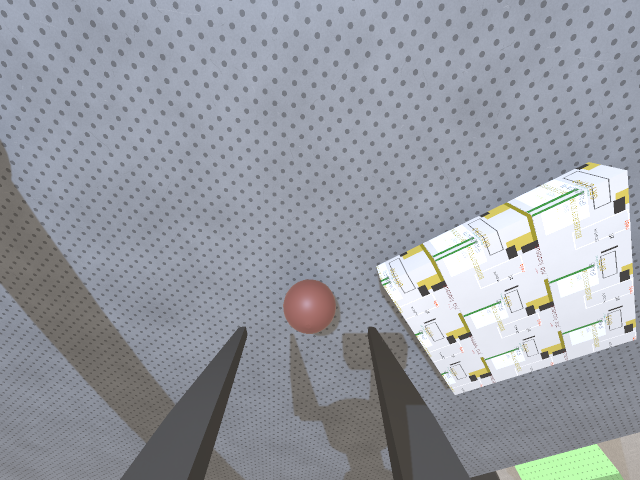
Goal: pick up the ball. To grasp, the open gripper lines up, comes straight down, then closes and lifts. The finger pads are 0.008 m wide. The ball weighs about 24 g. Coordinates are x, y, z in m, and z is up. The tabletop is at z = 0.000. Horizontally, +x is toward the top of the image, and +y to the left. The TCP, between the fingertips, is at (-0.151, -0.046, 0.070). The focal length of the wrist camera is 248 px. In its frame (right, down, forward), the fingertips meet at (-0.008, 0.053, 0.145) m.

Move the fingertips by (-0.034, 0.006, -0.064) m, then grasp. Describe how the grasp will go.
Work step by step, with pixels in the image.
Open fingertips: (265, 298) and (346, 298)
Their height above the table: 0.006 m
Way in: clear.
The fingers overlap it by 0.037 m from their tips.
Width at the pads: 0.041 m
Once gripped, the pads press on it head-on.
Weight: about 24 g
Center of mass: (309, 305), 0.006 m horizontally from the middle of where it's gripped
The pads can hold that.
Answer: It's held firmly, and lifts cleanly.

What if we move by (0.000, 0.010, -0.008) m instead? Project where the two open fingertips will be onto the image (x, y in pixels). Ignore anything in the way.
(233, 319) and (349, 319)

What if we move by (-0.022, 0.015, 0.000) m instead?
(227, 355) and (340, 355)
